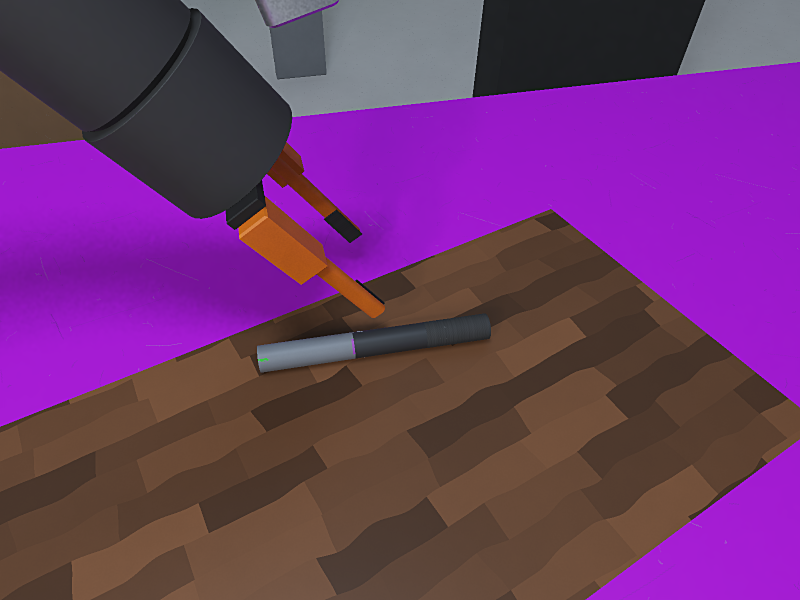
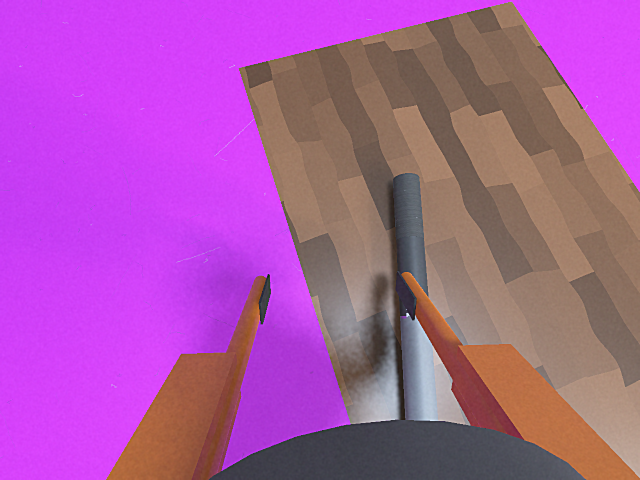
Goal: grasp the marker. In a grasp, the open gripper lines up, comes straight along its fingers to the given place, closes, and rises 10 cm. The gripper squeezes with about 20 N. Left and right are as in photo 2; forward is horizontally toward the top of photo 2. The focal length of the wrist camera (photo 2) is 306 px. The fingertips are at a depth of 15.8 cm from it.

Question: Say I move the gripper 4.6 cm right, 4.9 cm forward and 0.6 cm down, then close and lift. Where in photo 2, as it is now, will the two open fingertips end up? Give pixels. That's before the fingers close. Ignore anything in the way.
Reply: [355, 200] and [466, 198]

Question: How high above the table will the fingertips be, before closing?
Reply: 1.9 cm

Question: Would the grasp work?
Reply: No.

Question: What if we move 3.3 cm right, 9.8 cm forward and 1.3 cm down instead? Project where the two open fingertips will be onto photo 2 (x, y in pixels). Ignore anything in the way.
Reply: [331, 135] and [431, 133]

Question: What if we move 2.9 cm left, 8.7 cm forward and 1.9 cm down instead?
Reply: [235, 154] and [335, 152]

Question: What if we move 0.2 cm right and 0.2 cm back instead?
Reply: [274, 286] and [400, 283]
